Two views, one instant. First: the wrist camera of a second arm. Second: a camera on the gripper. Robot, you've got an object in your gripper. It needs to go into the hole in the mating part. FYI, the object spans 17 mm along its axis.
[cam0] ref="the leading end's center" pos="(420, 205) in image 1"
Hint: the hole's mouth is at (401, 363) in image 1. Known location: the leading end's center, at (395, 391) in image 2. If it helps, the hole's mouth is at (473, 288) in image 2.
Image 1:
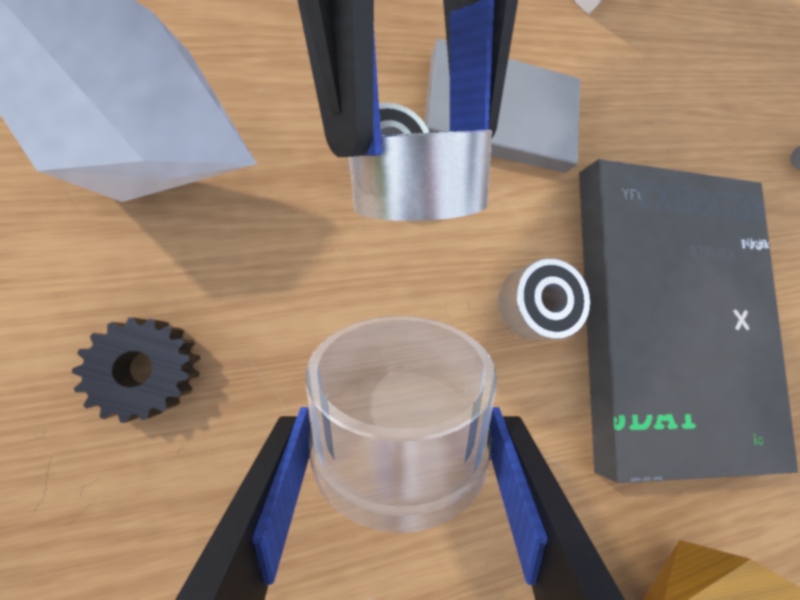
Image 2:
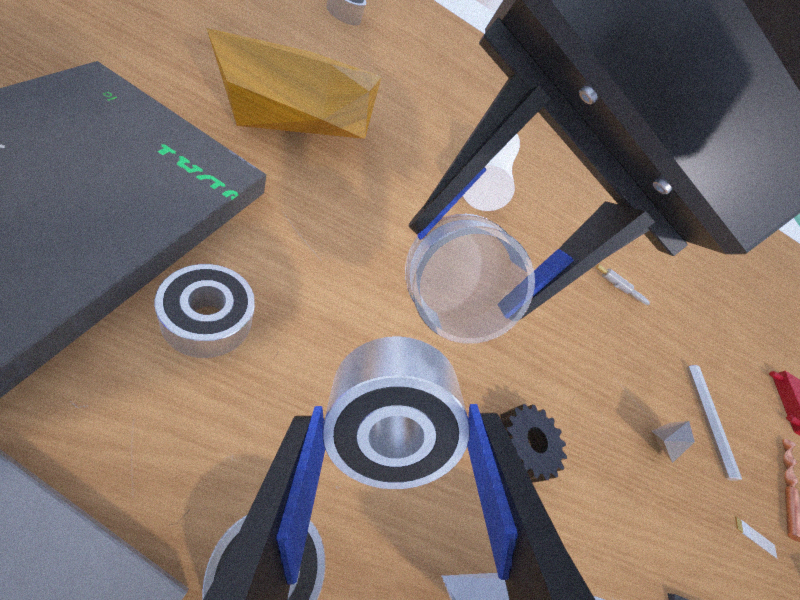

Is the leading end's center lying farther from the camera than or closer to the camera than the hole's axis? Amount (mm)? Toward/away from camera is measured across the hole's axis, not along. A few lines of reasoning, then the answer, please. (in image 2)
Image 2: leading end at (395, 391), hole at (473, 288)
Image 1: leading end at (420, 205), hole at (401, 363)
Let g be the gap along the axis, d the offset away from image 2's camera, and s the offset to the right in image 2
s ≈ -30.2 mm
In image 2 it looks 9.9 mm out along the axis: 0.36 g + 0.87 d + 0.34 s = 9.9
In image 1 it looks 39.6 mm out along the axis: 0.78 g + 0.31 d - 0.54 s = 39.6
Solving: g = 24.7 mm, d = 13.0 mm
=> Farther, 13.0 mm
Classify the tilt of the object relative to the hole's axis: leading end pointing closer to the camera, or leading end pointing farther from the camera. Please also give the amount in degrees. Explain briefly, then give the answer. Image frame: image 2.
Leading end at (395, 391)
10 mm back along its center line: (396, 417)
If it were straight, that would be at (396, 414)
The difference has a component of 3.0 px farther from the camera
At about 3.53 px/mm, that's 3.0 / 3.53 = 0.8 mm
Its rear end leans asin(0.8 / 10) = 5° that way, so its leading end points closer to the camera
=> Closer, 5 deg
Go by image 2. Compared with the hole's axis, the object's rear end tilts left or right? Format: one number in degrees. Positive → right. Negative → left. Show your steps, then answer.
Leading end at (395, 391)
10 mm back along its center line: (396, 417)
If it were straight, that would be at (396, 414)
The difference has a component of 1.1 px left
At about 4.08 px/mm, that's 1.1 / 4.08 = 0.3 mm
Its rear end leans asin(0.3 / 10) = 2° that way, so its leading end points right
=> -2
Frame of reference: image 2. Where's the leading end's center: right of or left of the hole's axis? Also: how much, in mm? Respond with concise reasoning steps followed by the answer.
Leading end at (395, 391), hole at (473, 288)
Gap along the axis ≈ 24.6 mm
Pushed straight in, it lands at (394, 349)
Its miss has a component of 93.4 px left
Scale that way ≈ 3.09 px/mm
Offset = 93.4 / 3.09 = 30.2 mm
=> Left, 30.2 mm
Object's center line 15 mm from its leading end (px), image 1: (418, 141)
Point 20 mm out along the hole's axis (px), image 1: (402, 275)
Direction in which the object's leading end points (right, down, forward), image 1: [0.05, 0.91, 0.42]
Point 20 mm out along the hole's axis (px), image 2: (490, 310)
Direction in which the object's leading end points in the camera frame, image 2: [-0.02, -0.40, 0.92]
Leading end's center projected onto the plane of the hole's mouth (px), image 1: (416, 291)
